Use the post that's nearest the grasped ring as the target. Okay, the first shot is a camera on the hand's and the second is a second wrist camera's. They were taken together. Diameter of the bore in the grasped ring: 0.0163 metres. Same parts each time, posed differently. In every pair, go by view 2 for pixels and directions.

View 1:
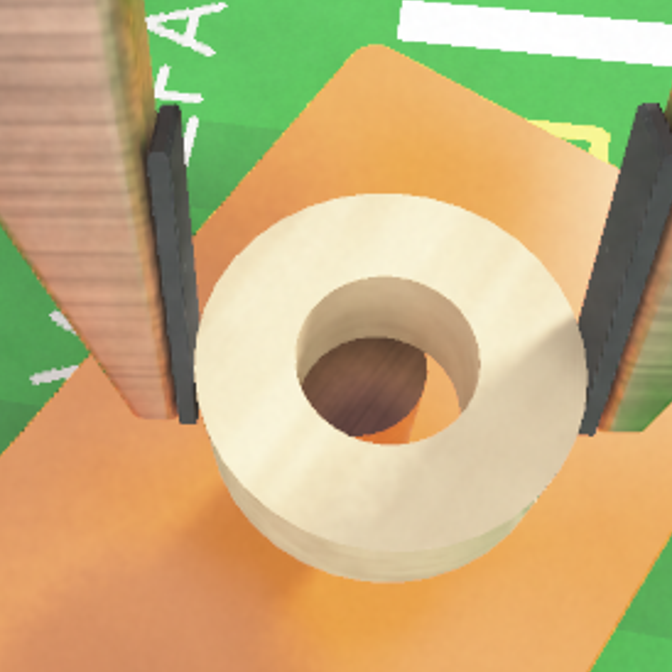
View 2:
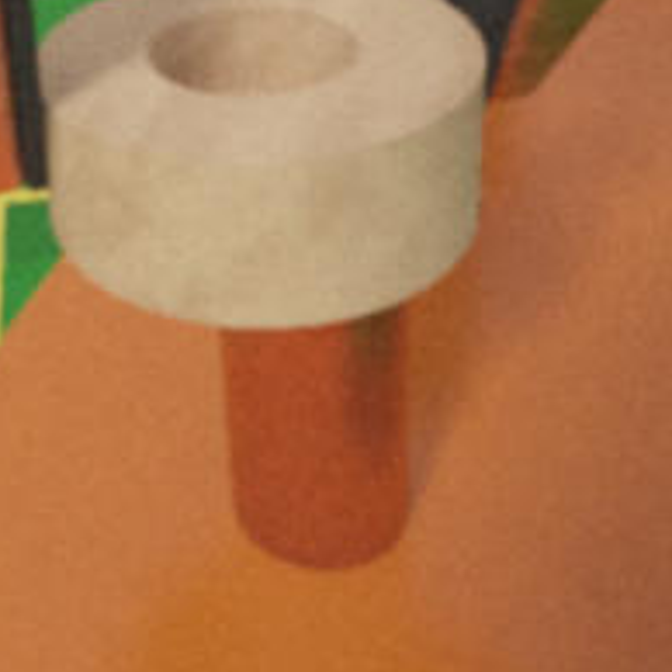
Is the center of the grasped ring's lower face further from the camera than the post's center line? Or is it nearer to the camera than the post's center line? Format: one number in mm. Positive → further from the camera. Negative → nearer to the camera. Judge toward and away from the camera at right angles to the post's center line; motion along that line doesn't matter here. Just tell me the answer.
+3.9

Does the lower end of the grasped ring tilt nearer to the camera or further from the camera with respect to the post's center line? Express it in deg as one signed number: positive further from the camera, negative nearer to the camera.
0

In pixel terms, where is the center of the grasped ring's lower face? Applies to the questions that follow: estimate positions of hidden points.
[257, 195]

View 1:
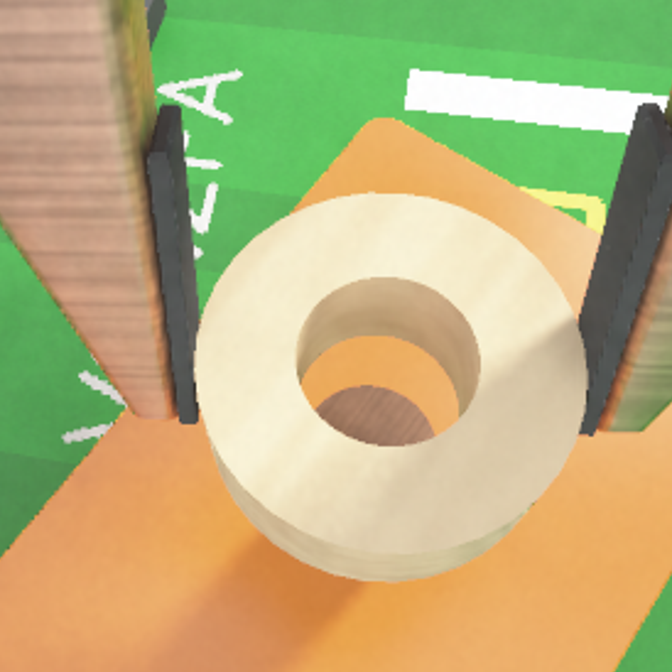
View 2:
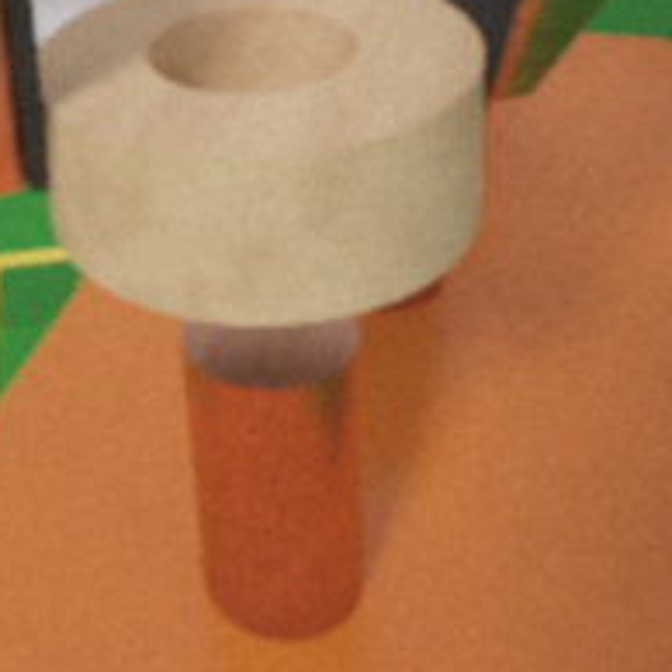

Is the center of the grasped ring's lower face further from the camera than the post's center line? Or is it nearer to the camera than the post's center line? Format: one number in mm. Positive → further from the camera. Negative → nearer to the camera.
0.0

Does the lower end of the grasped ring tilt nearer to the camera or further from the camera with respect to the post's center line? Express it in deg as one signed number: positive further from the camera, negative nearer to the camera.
0

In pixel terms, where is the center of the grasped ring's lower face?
[259, 195]
